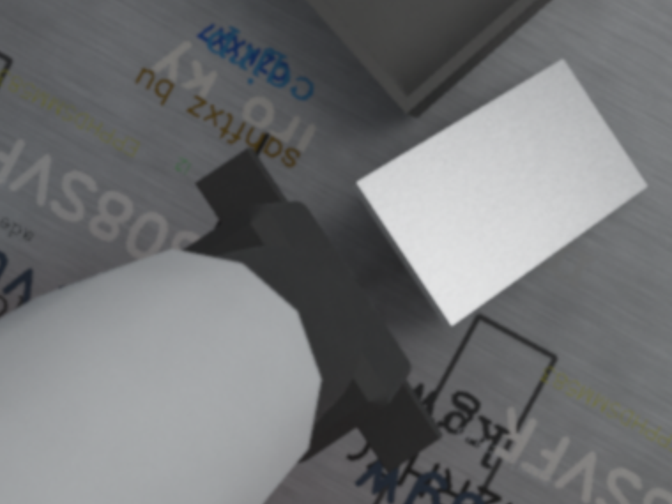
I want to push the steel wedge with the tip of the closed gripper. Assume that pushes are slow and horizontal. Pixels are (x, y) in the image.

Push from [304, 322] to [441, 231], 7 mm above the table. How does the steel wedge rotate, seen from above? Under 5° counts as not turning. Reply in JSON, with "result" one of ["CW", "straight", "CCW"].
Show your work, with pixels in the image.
In the image, it goes mostly right.
The center of mass is at [480, 204].
The push's line passes through the center of mass.
Pushing right, through the center of mass, slides it with almost no turn.
Answer: {"result": "straight"}
